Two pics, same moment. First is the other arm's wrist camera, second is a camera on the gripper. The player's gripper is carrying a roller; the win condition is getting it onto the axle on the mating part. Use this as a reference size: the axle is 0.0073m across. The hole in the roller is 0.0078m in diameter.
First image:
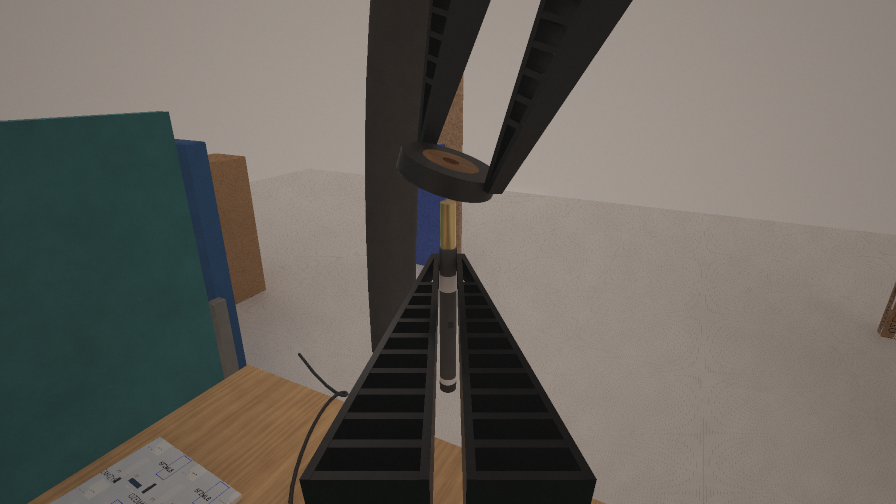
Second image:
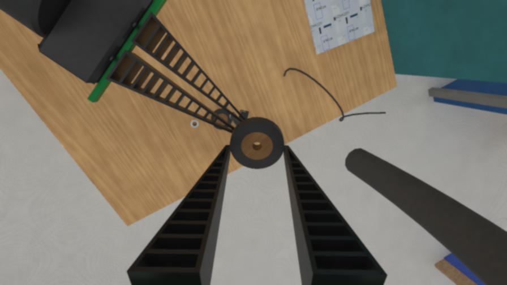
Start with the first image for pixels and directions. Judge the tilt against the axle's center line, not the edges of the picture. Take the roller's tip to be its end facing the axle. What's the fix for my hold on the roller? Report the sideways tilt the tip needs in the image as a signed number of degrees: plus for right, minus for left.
17.7°
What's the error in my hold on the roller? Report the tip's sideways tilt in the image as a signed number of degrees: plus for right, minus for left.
-17.7°
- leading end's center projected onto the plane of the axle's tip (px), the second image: (254, 137)
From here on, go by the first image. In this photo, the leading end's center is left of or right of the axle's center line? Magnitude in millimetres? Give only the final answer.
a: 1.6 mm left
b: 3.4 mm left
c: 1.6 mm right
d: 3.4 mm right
a
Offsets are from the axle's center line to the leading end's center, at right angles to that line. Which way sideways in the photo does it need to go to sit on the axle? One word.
right
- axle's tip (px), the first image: (448, 202)
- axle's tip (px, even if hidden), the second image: (252, 138)
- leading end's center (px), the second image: (257, 140)
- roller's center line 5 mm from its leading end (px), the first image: (447, 170)
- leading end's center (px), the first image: (444, 181)
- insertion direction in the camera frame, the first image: [0.00, 0.93, 0.36]
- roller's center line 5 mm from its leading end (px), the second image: (257, 143)
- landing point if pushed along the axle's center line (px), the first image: (444, 201)
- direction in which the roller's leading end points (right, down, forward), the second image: [0.02, -0.48, 0.88]
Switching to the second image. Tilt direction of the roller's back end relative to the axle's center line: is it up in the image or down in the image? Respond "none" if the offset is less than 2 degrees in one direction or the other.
down
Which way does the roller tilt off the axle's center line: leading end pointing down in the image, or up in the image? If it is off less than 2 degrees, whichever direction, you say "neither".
up
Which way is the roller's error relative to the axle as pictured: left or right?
Right
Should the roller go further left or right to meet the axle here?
left
